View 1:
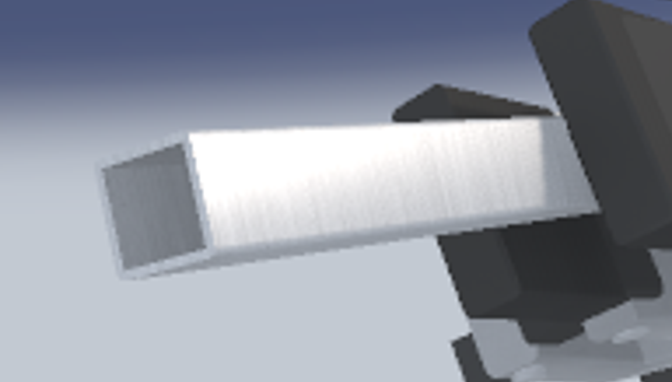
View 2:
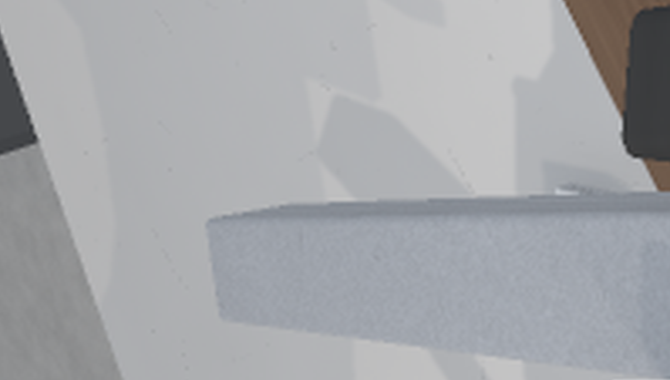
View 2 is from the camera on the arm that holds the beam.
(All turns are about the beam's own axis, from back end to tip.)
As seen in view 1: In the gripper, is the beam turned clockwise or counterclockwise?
Clockwise
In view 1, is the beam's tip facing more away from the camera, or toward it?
Toward
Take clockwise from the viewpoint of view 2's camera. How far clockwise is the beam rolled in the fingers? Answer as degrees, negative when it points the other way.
-13
